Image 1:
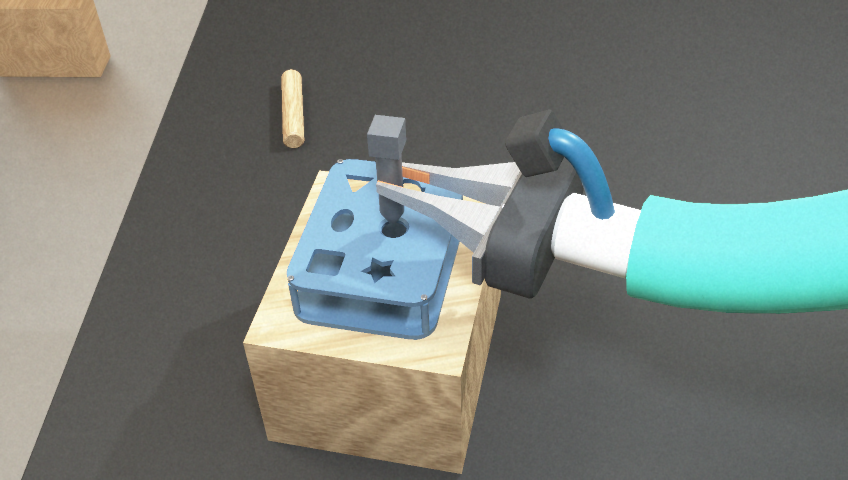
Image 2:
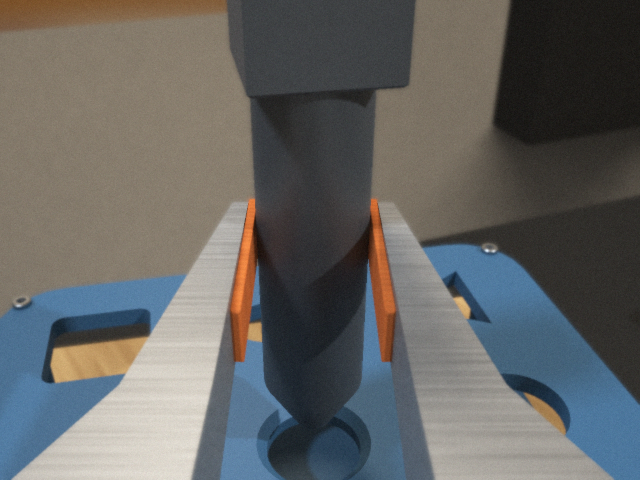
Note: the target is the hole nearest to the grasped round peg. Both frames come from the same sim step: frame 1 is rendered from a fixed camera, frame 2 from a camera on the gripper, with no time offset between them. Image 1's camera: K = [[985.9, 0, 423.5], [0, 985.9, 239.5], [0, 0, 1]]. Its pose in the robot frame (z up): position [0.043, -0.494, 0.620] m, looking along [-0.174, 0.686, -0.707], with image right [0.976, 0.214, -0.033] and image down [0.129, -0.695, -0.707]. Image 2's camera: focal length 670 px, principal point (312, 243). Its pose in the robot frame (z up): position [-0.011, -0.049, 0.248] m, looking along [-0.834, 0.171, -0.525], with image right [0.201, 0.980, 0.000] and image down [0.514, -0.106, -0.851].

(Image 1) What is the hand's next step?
It's lined up and straight, so push it straight in.
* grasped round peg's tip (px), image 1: (392, 220)
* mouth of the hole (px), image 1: (393, 227)
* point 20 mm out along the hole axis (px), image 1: (392, 205)
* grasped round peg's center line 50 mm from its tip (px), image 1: (388, 164)
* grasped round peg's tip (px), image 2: (312, 415)
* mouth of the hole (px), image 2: (313, 440)
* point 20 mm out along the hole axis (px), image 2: (313, 358)
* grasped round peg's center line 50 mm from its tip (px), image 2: (312, 161)
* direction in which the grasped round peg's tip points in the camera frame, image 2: [0.00, 0.85, 0.53]
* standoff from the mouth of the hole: 6 mm
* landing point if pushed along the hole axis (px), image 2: (312, 439)
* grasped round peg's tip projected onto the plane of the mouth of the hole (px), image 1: (393, 227)
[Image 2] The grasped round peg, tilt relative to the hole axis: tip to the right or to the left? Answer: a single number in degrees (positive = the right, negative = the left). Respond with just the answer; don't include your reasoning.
0
